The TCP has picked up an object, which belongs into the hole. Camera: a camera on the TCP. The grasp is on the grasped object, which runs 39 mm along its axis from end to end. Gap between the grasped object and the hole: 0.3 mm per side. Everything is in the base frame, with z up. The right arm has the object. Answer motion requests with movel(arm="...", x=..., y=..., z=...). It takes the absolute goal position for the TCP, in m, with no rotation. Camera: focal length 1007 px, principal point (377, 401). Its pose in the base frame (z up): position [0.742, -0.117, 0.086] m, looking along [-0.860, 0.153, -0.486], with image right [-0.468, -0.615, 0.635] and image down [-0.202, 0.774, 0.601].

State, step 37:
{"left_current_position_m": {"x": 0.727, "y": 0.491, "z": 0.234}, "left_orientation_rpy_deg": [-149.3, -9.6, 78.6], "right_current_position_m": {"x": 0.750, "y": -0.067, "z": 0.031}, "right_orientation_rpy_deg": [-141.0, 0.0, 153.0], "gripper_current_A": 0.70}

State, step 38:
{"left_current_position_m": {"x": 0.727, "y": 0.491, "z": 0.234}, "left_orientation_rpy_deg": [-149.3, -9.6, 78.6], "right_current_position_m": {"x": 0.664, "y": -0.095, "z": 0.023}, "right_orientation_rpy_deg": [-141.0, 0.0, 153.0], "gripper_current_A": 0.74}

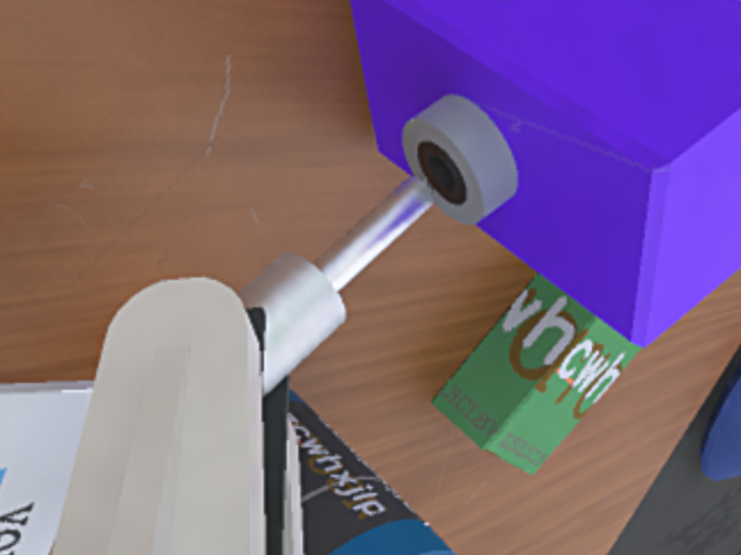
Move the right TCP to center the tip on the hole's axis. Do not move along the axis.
movel(arm="right", x=0.665, y=-0.096, z=0.024)
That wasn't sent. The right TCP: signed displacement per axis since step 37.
{"x": -0.086, "y": -0.028, "z": -0.008}
